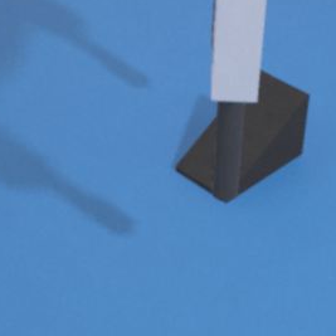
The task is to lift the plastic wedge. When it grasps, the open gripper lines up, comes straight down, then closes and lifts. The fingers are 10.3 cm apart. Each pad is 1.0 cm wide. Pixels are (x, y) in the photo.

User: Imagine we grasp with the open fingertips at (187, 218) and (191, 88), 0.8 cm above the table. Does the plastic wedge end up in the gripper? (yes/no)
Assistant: no
